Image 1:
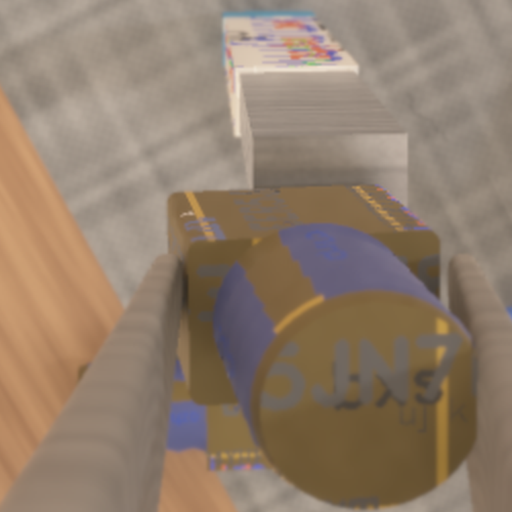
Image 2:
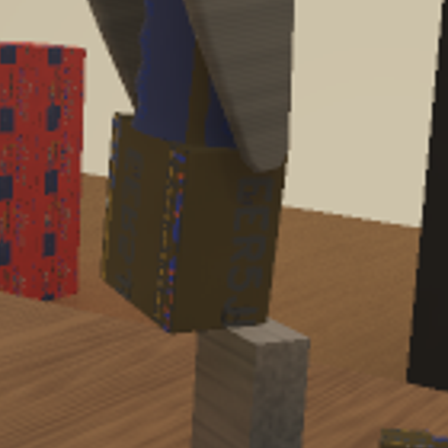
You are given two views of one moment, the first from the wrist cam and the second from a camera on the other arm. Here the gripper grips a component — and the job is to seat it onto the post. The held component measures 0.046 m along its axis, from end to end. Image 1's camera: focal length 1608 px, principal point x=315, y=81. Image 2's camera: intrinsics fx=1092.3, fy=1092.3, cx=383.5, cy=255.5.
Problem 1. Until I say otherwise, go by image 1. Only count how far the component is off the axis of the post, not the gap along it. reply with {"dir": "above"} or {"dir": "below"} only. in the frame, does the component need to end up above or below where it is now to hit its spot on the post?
{"dir": "above"}

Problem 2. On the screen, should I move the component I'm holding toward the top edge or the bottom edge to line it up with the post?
top

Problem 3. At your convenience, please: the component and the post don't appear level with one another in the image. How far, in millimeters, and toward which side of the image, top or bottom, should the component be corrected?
Toward the top, 7.7 mm

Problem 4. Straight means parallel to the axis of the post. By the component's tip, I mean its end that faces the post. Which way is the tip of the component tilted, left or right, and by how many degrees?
Left, 6 degrees

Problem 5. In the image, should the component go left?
No

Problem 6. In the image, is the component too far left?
Yes

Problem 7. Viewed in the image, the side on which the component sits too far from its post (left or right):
Left
